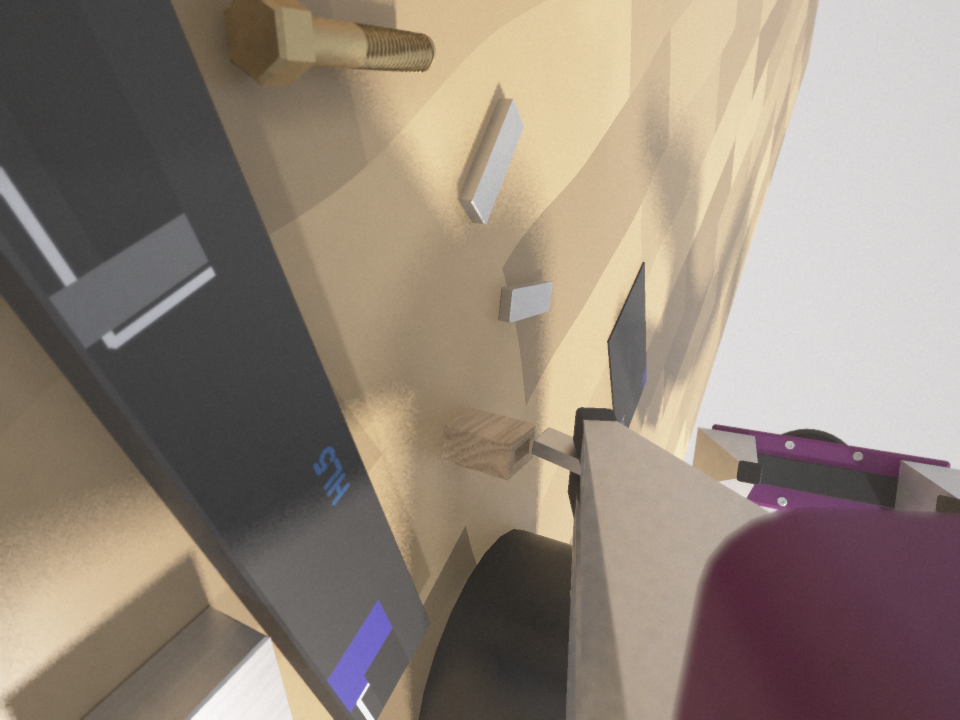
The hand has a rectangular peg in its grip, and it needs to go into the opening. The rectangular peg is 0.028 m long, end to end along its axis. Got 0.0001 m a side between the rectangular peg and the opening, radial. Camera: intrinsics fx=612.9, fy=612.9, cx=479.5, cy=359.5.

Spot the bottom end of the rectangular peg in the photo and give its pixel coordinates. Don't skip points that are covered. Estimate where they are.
[539, 439]
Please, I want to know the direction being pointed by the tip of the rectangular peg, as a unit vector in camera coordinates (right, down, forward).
[-0.86, -0.34, 0.38]
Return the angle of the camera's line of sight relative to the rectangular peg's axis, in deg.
76°
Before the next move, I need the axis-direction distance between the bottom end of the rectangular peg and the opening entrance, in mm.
2 mm
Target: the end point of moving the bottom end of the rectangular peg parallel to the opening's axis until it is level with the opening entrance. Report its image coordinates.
[529, 437]
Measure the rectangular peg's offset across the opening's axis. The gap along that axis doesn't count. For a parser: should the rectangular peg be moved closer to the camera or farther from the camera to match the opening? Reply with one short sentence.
It should be moved closer to the camera.
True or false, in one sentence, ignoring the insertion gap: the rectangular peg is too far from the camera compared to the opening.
True, it is too far from the camera.
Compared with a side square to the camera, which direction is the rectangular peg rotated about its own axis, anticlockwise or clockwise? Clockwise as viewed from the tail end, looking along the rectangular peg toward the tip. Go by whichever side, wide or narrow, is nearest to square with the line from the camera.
Anticlockwise
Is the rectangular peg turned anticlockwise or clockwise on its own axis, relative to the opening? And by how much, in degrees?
Anticlockwise, 3°
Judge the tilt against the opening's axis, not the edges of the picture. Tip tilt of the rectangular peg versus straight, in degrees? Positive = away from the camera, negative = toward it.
-4°
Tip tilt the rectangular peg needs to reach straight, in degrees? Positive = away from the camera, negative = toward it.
+4°
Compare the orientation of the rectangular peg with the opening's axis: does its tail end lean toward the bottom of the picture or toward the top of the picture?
Down
